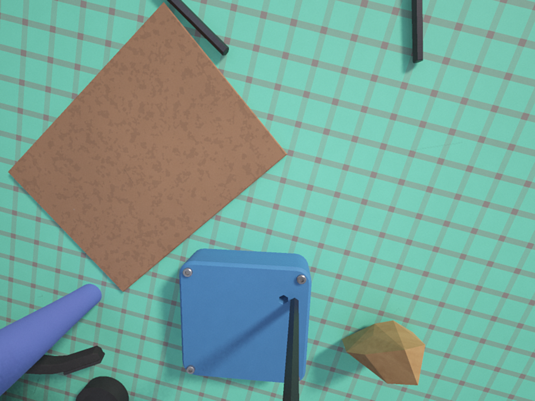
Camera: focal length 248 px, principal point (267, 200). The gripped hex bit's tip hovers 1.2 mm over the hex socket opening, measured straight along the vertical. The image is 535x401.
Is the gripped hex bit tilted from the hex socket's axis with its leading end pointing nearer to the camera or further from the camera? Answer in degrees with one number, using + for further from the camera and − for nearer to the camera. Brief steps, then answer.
Leading end at (294, 302)
50 mm back along its center line: (291, 370)
If it were straight, that would be at (300, 396)
The difference has a component of 23.7 px nearer to the camera
At about 2.76 px/mm, that's 23.7 / 2.76 = 8.6 mm
Its tail end leans asin(8.6 / 50) = 10° that way, so its leading end points further from the camera
Answer: 10
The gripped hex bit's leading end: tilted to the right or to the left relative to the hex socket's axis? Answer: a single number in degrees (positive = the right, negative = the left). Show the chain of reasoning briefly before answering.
Leading end at (294, 302)
50 mm back along its center line: (291, 370)
If it were straight, that would be at (300, 396)
The difference has a component of 8.1 px to the left
At about 3.26 px/mm, that's 8.1 / 3.26 = 2.5 mm
Its tail end leans asin(2.5 / 50) = 3° that way, so its leading end points to the right
Answer: 3
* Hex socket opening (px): (283, 299)
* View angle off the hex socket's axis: 32 degrees
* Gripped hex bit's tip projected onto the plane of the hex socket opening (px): (294, 300)
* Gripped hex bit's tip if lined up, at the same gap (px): (283, 301)
